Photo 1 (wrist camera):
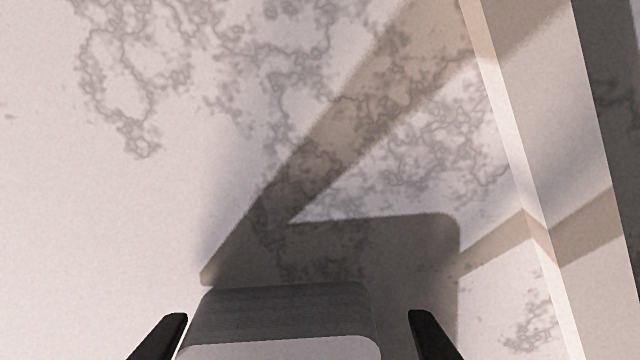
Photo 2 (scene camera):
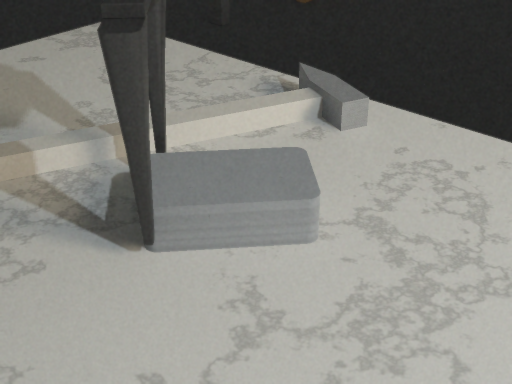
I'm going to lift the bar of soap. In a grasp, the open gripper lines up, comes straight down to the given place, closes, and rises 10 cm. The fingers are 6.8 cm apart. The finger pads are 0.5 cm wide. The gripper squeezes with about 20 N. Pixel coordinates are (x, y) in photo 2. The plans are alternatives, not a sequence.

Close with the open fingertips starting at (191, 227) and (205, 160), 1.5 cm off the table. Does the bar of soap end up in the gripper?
Yes.

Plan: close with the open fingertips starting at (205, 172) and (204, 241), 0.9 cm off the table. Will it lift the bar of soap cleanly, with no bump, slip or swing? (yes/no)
yes

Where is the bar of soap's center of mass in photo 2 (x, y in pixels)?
(228, 196)

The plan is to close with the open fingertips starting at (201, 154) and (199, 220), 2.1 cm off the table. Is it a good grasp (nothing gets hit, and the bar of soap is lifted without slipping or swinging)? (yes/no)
yes

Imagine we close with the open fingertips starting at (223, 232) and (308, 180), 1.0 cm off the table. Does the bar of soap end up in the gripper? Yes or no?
No

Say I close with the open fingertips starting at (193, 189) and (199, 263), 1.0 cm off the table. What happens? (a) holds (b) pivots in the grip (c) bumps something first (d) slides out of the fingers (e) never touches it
c

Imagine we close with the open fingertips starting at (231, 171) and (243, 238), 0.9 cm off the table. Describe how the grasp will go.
It's held firmly, and lifts cleanly.

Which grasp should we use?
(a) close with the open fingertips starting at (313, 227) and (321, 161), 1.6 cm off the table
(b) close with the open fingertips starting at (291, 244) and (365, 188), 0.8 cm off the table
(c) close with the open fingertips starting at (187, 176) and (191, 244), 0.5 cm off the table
(c)

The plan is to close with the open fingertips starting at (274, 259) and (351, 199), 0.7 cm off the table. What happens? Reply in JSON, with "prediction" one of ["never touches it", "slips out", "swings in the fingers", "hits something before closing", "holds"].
{"prediction": "slips out"}

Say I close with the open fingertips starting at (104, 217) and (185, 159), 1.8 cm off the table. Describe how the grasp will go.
A finger catches its edge, and pushes it aside.

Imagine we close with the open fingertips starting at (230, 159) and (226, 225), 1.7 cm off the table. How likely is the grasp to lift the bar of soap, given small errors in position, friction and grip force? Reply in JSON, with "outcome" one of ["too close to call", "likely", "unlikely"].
{"outcome": "likely"}
